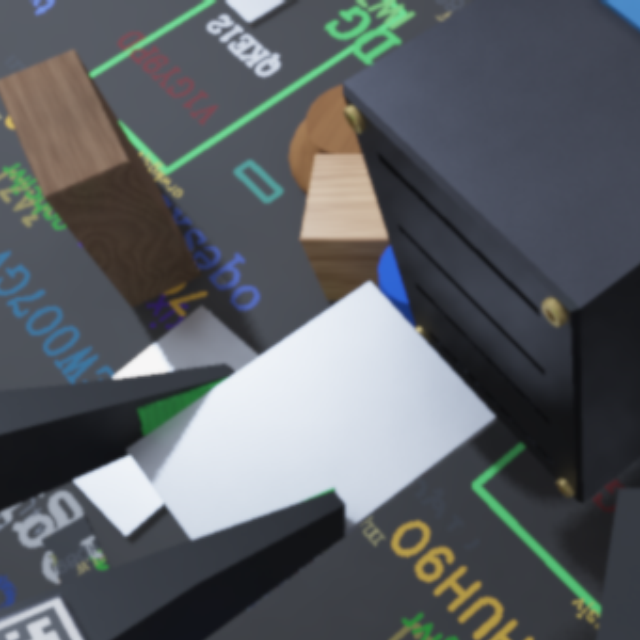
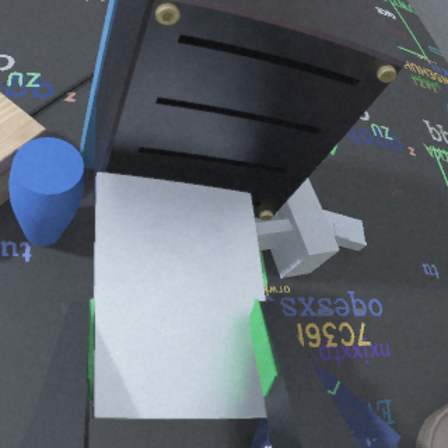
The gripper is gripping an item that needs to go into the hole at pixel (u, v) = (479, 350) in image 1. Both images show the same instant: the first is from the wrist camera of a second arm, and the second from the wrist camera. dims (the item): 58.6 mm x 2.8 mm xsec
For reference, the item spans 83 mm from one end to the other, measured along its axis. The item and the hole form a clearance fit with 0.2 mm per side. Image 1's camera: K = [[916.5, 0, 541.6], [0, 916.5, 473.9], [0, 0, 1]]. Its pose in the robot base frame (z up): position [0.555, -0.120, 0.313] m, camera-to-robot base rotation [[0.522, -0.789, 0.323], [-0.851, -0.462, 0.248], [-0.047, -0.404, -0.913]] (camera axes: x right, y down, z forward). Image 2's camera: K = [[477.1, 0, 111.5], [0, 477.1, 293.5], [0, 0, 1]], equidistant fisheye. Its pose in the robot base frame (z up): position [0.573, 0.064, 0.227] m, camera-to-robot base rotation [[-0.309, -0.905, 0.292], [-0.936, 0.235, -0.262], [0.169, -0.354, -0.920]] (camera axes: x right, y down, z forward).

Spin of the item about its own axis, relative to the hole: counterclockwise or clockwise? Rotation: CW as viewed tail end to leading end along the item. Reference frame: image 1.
Clockwise

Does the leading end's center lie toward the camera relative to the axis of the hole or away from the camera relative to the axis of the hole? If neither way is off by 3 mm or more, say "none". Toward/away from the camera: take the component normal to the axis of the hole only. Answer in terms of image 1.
Away

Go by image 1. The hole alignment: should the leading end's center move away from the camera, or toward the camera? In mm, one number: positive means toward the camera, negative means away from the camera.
13.6

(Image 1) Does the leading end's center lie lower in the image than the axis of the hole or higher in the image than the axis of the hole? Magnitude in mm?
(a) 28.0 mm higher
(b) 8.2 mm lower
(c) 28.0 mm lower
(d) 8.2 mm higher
d

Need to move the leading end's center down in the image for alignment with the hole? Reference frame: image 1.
Yes

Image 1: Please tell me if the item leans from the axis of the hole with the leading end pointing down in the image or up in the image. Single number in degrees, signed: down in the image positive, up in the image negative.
0

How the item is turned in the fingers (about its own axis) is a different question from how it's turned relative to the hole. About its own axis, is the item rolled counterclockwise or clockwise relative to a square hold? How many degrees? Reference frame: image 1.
Clockwise, 12 deg
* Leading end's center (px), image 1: (431, 349)
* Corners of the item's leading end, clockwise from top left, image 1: (370, 281), (495, 416), (496, 421), (372, 286)
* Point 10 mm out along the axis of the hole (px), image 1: (451, 371)
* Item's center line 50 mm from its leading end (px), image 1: (286, 454)
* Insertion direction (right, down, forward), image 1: [0.76, -0.60, 0.23]
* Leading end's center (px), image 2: (176, 183)
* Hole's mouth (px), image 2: (217, 160)
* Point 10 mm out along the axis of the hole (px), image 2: (220, 182)
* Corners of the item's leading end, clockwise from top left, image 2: (97, 171), (250, 192), (247, 196), (96, 176)
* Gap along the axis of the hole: 7.6 mm
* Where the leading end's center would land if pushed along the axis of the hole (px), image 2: (175, 167)
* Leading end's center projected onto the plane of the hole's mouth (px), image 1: (452, 333)
